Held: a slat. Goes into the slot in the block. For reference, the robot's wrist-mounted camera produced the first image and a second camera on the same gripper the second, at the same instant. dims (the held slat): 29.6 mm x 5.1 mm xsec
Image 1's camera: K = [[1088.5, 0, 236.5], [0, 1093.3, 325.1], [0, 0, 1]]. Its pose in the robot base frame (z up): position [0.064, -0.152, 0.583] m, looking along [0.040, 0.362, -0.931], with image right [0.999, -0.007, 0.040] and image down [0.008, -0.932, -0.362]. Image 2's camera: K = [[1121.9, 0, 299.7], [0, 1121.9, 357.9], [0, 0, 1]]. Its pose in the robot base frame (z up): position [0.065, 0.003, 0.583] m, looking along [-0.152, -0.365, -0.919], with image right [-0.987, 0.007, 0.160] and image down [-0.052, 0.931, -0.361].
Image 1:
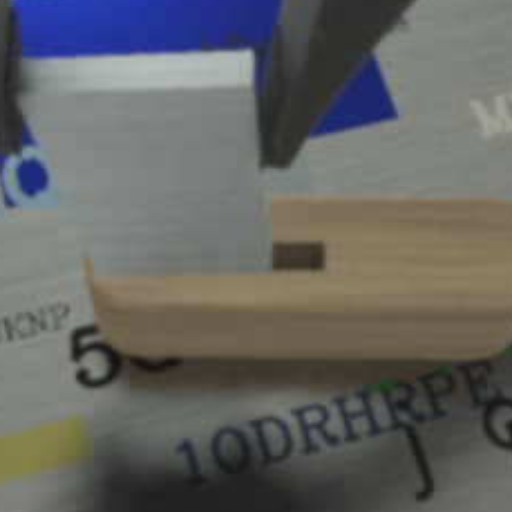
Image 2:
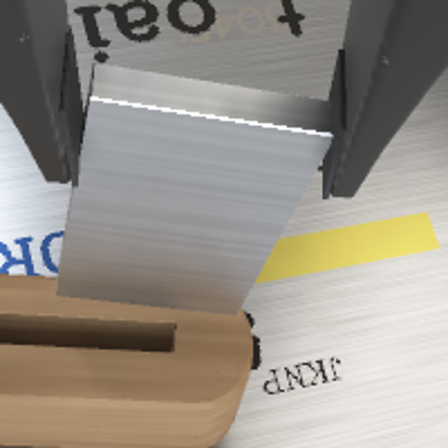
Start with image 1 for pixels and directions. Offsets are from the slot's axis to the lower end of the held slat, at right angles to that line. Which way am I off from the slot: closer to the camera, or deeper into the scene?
Closer to the camera.
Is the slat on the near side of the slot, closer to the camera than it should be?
Yes
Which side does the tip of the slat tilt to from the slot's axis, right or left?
Right
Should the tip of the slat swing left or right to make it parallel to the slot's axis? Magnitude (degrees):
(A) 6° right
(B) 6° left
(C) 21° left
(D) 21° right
B
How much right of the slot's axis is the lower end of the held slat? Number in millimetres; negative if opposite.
-9.8
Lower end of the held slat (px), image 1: (185, 262)
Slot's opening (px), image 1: (241, 255)
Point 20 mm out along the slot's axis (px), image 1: (247, 202)
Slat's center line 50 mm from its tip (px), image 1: (141, 100)
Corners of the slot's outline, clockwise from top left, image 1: (158, 240), (324, 242), (325, 270), (157, 268)
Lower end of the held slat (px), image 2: (148, 292)
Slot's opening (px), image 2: (85, 332)
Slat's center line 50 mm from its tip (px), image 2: (206, 128)
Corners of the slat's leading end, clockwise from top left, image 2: (58, 267), (236, 288), (235, 316), (55, 296)
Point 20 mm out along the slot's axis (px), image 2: (83, 281)
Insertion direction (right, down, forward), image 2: [-0.16, 0.36, 0.92]
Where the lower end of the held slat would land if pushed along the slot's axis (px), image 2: (146, 309)
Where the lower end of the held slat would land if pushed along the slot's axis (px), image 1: (185, 279)
